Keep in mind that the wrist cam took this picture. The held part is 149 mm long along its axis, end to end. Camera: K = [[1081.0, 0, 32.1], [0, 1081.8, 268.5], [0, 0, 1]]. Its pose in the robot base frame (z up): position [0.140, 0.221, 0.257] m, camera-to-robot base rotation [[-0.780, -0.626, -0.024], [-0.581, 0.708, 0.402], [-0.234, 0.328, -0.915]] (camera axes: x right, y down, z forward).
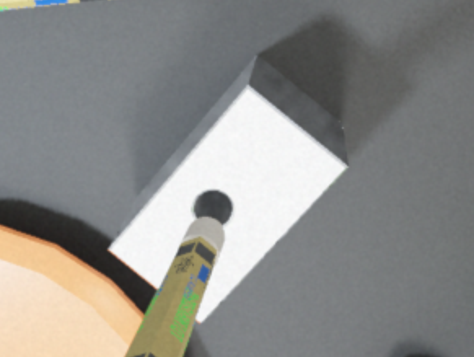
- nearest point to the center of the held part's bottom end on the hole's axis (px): (204, 238)
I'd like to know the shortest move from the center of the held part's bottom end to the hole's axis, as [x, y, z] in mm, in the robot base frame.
[-0.2, 0.7, 0.0]
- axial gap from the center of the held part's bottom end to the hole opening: 19 mm
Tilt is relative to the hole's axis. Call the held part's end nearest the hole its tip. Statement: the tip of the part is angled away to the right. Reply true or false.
true
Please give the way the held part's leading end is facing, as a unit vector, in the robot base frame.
[-0.05, 0.02, -1.00]
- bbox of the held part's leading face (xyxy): [191, 220, 220, 248]
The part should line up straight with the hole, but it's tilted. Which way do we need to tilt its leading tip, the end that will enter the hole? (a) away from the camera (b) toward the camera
b
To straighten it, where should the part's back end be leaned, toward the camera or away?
It should be leaned away from the camera.
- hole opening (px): (212, 209)
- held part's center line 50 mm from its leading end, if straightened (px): (176, 337)
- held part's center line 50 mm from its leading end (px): (169, 321)
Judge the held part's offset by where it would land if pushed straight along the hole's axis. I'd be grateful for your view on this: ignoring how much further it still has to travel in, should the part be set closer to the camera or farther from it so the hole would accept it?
farther
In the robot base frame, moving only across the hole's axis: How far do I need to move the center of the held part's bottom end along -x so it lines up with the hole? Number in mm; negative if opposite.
0
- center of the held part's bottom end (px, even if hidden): (206, 234)
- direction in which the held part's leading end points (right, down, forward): [0.26, -0.28, 0.92]
